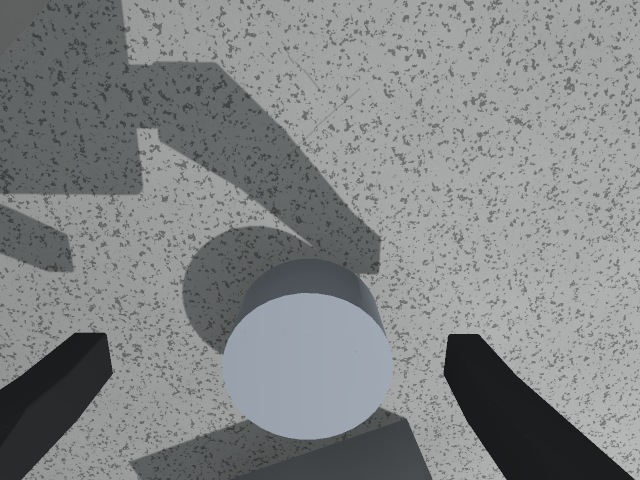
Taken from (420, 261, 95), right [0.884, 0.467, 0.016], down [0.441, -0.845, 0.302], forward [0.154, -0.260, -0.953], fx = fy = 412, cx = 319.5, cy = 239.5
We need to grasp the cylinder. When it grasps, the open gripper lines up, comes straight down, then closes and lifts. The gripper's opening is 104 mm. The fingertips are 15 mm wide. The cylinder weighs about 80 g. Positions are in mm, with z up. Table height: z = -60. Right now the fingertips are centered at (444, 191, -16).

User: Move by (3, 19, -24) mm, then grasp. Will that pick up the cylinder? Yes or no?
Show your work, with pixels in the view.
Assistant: Open fingertips: (168, 278) and (460, 280)
Their height above the table: 20 mm
Way in: clear.
The fingers overlap it by 13 mm from their tips.
They meet a corner or a slope.
That's too steep for friction to hold.
Answer: No

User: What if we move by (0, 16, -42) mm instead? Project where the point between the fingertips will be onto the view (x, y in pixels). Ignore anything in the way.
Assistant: (304, 263)

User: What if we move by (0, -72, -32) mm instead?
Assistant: (210, 442)

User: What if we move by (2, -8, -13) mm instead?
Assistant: (276, 354)

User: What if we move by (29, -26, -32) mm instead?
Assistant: (320, 387)

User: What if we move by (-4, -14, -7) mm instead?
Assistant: (251, 371)
